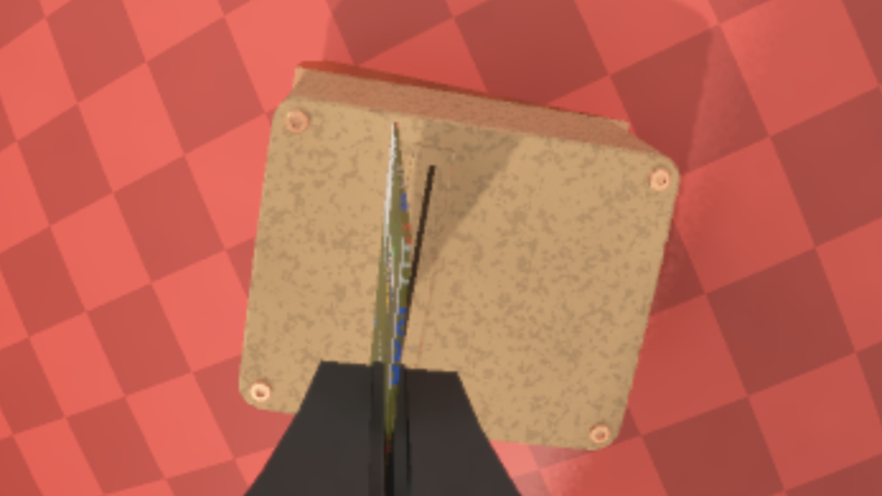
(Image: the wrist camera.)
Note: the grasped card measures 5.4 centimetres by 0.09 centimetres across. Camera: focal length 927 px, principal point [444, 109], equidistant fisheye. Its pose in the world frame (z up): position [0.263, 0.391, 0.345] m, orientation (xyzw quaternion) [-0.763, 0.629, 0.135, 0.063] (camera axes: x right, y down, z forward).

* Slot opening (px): [411, 282]
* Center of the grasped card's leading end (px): [382, 252]
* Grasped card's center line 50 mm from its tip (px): [383, 346]
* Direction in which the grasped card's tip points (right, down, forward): [-0.07, -0.14, 0.99]
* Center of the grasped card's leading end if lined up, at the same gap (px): [414, 307]
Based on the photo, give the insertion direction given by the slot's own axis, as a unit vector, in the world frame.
[0.00, 0.35, -0.93]
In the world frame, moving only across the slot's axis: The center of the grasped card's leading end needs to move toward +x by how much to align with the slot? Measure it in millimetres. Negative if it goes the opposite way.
-11
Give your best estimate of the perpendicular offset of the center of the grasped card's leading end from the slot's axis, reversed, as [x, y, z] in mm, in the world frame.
[-10.9, -7.9, -3.0]
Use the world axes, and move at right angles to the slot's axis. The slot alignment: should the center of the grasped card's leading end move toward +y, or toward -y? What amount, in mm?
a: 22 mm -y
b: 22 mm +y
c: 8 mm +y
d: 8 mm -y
d
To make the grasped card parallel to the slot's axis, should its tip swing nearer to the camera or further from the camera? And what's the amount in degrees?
0°
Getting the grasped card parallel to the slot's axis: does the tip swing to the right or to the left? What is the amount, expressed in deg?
0°
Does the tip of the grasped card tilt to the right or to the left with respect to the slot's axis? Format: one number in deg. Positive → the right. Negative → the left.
0
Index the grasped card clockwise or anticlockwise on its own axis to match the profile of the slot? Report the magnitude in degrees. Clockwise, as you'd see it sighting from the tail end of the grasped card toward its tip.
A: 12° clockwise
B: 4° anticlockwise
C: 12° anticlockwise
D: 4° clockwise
D
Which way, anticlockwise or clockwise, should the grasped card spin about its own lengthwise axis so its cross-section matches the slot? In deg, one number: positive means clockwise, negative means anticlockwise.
4
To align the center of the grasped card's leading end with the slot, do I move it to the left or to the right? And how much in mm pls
Right, 6 mm
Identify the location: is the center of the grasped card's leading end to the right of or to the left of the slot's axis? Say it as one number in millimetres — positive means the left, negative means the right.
6
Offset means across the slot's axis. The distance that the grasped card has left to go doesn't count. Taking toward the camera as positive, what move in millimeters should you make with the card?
-13 mm
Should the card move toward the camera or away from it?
away
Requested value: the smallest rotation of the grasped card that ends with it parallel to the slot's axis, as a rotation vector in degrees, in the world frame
[0, 0, 0]
